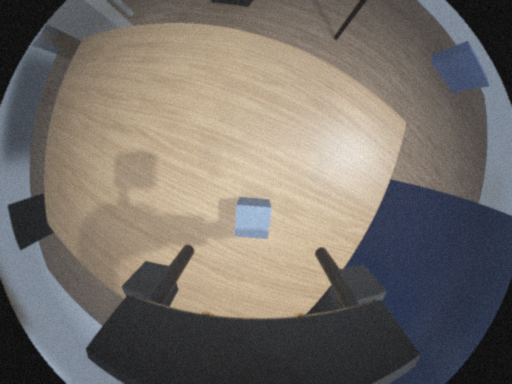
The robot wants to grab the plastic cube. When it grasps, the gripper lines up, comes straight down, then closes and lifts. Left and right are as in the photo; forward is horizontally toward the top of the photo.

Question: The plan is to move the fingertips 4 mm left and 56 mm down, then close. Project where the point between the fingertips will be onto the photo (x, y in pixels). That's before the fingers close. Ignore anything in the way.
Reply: [251, 224]

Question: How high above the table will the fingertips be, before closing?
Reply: 24 mm

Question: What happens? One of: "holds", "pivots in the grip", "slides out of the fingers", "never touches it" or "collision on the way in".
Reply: holds
